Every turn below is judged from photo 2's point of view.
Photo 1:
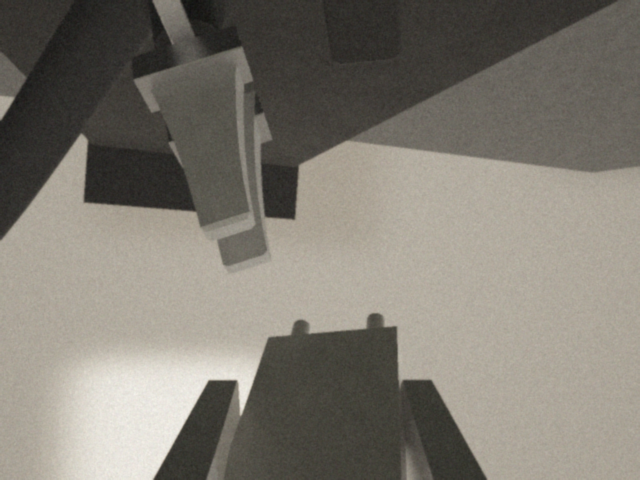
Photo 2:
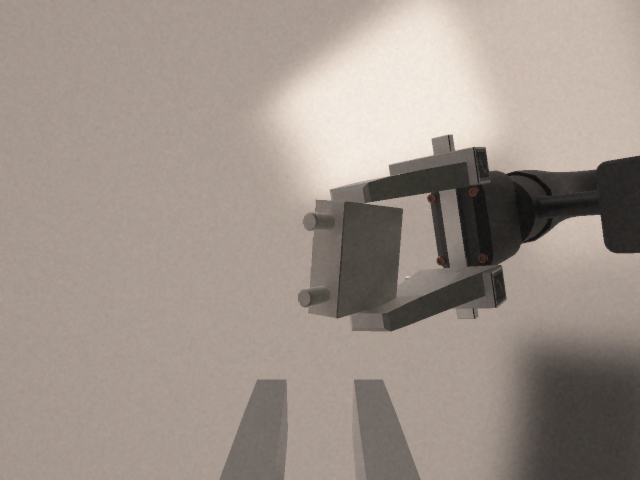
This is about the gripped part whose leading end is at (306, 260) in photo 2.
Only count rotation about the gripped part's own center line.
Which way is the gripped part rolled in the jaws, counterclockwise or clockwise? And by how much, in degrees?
clockwise, 11 degrees

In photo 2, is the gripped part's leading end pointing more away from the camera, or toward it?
toward
